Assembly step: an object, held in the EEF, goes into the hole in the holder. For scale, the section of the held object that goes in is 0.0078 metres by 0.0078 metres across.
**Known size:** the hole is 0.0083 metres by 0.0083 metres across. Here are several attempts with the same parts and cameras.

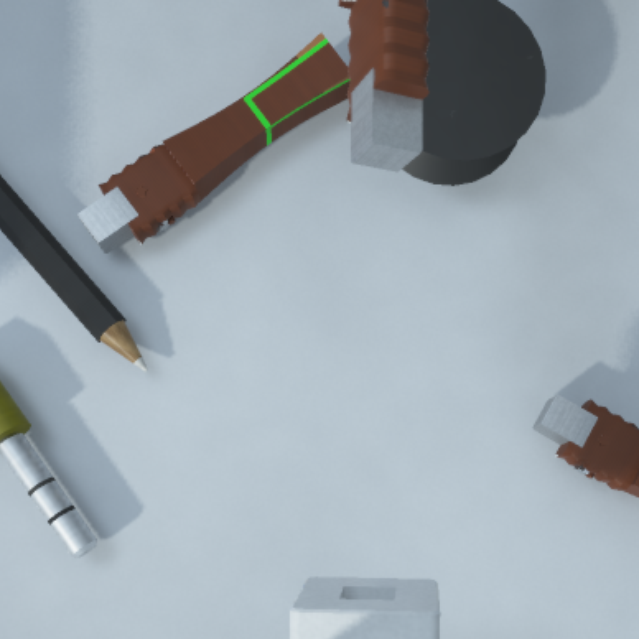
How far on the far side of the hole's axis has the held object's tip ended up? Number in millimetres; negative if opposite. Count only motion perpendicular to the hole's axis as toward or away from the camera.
-0.2
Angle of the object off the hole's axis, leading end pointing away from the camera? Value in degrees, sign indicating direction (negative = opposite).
-11
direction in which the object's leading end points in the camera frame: [-0.01, 1.00, -0.06]

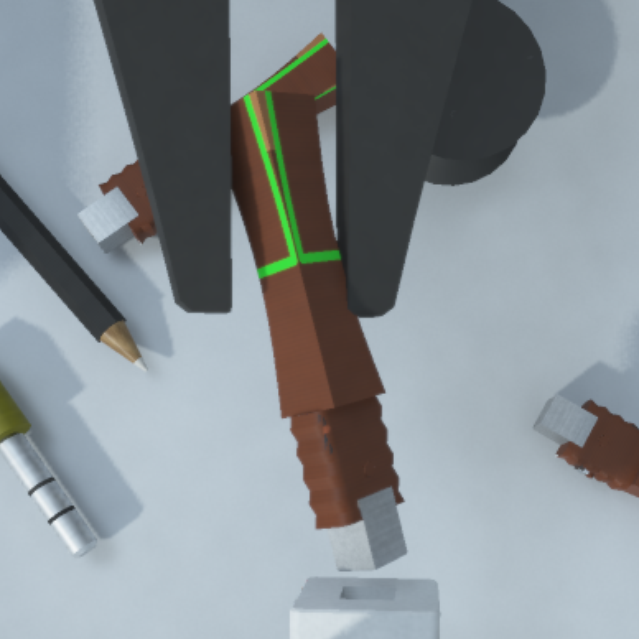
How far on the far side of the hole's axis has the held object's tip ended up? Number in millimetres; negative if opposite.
-1.2
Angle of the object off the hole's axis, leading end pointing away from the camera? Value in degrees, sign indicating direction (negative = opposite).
1
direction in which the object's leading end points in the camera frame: [0.24, 0.96, 0.14]

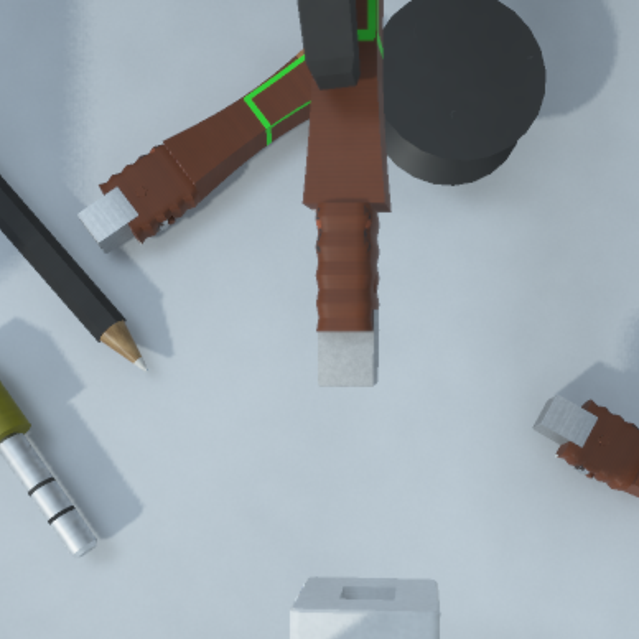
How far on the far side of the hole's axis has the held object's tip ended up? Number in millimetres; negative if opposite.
-4.9
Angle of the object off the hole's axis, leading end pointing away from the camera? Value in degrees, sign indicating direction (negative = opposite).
3
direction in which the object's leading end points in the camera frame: [0.00, 0.98, 0.19]

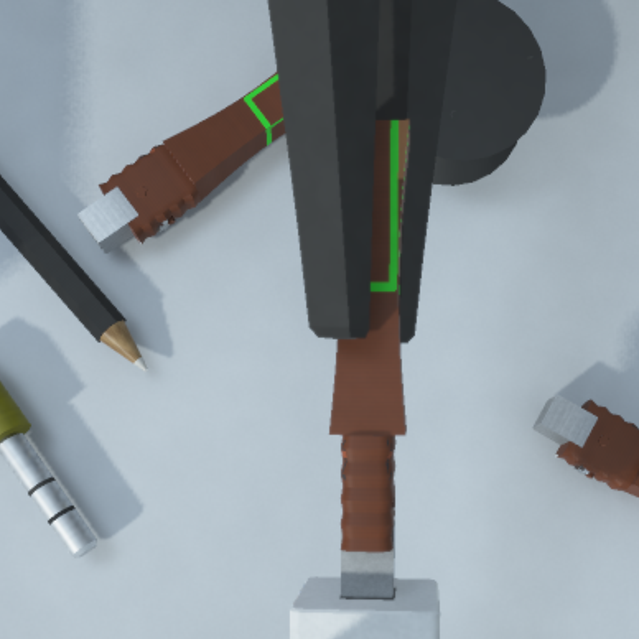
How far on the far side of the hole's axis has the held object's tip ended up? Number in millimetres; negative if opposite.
0.1
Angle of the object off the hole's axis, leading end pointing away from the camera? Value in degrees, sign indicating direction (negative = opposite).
0
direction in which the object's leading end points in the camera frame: [-0.01, 0.99, 0.14]

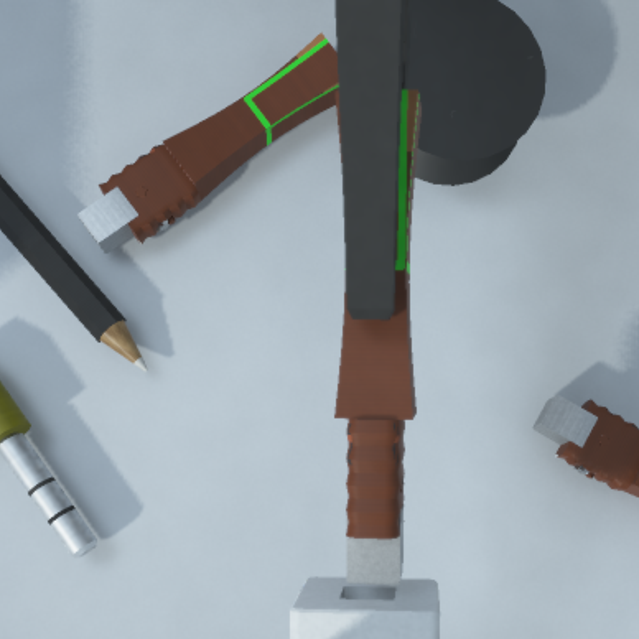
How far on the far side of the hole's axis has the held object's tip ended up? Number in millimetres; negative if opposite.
-2.4
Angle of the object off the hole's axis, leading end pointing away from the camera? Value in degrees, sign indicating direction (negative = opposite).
2
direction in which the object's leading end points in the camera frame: [-0.01, 0.99, 0.17]

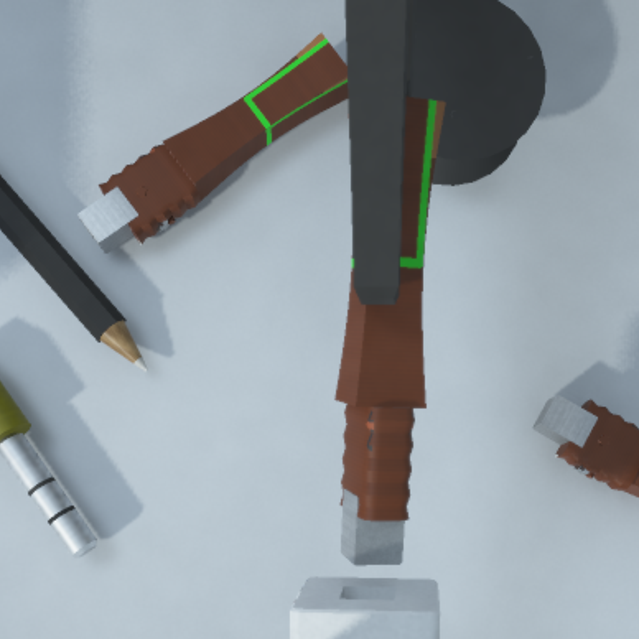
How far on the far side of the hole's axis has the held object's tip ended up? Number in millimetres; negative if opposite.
4.5
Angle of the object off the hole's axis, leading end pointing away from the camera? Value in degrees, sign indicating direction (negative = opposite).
2
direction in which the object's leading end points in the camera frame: [-0.05, 0.98, 0.17]

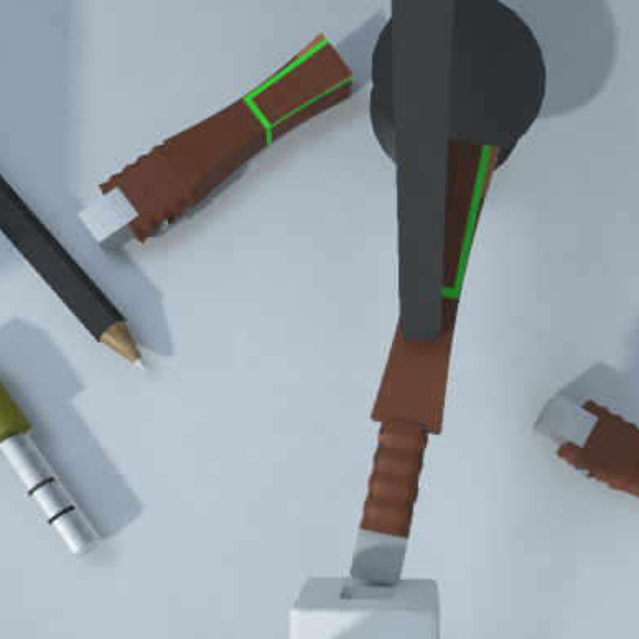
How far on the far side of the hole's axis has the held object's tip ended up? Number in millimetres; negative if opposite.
4.5
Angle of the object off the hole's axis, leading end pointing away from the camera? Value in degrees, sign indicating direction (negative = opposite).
-6
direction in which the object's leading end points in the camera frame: [-0.20, 0.98, 0.03]

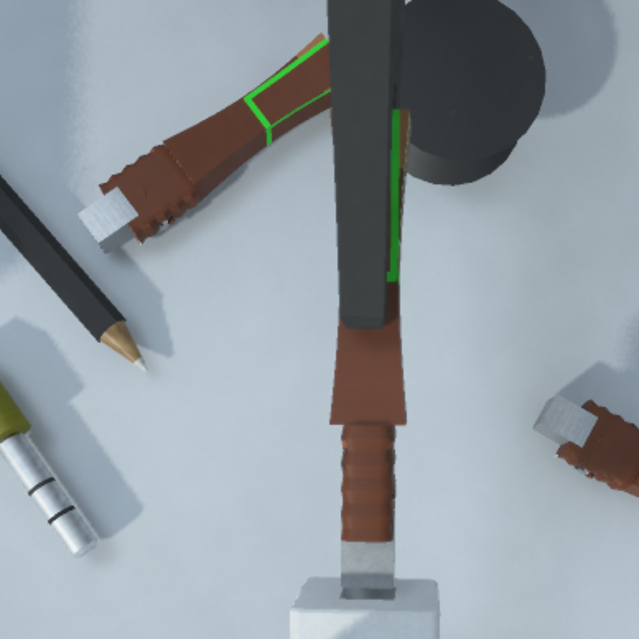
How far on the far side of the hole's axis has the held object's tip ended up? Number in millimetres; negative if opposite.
0.0
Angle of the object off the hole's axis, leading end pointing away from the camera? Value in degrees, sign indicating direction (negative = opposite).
0
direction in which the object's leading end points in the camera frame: [-0.01, 0.99, 0.13]
